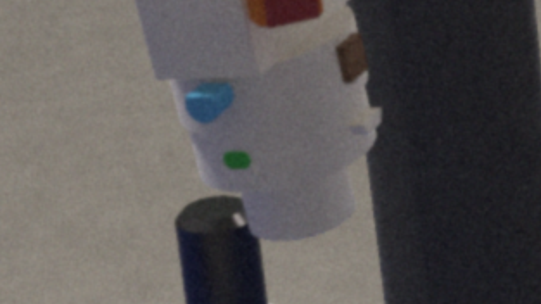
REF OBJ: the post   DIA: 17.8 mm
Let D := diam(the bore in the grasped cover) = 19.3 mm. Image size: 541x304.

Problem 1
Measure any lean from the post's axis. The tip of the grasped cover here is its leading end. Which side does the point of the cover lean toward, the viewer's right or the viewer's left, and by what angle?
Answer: The viewer's right, 7°
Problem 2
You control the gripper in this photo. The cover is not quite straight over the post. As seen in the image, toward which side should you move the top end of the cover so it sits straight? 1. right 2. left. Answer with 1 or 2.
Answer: 1
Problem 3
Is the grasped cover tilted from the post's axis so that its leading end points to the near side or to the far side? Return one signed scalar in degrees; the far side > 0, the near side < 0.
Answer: +1
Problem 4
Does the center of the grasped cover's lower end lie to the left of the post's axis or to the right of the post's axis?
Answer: Right
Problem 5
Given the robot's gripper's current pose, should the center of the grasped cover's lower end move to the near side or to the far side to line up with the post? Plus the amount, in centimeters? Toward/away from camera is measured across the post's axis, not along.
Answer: 2.23 cm to the far side
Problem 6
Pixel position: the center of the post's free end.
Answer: (214, 207)
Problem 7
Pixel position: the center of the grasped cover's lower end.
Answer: (303, 217)
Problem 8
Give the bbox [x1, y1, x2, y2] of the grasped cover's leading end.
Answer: [250, 193, 356, 241]
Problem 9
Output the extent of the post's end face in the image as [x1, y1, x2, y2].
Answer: [182, 195, 245, 220]
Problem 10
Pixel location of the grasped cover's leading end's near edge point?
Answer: (307, 238)
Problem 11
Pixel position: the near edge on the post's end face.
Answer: (215, 219)
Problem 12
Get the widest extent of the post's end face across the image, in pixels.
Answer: 64
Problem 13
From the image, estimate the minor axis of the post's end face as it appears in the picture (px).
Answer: 23
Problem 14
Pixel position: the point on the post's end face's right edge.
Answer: (246, 203)
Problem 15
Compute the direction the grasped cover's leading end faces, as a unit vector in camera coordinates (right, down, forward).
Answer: [0.23, 0.94, 0.26]
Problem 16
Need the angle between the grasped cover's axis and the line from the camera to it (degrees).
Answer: 68
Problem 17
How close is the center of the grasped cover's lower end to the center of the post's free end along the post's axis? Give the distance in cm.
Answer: 0.42 cm
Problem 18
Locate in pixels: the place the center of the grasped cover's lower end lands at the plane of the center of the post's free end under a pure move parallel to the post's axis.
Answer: (305, 235)
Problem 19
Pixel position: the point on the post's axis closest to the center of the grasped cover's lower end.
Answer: (211, 189)
